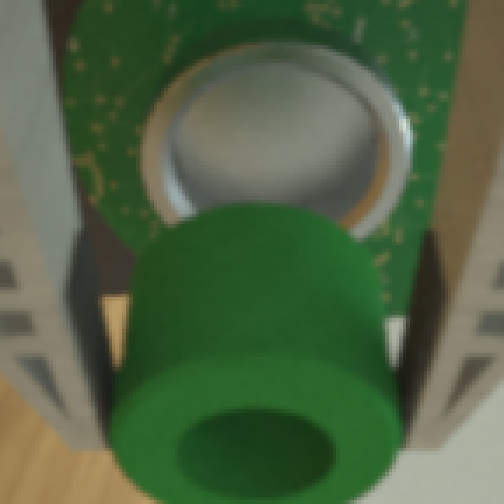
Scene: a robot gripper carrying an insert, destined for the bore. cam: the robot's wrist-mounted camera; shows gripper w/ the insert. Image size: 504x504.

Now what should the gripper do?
Swing the insert's back end 2.6° closer to the camera, pivoting on its leading end. Shift the insert 5 mm right. Then push it straight in.

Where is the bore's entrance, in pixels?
(276, 165)

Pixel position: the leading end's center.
(255, 300)

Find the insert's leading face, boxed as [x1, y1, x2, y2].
[129, 202, 381, 380]

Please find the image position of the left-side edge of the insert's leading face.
(131, 306)

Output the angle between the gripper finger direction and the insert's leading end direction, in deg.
86.1°

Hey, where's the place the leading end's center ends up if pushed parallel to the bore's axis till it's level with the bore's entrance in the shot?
(250, 168)
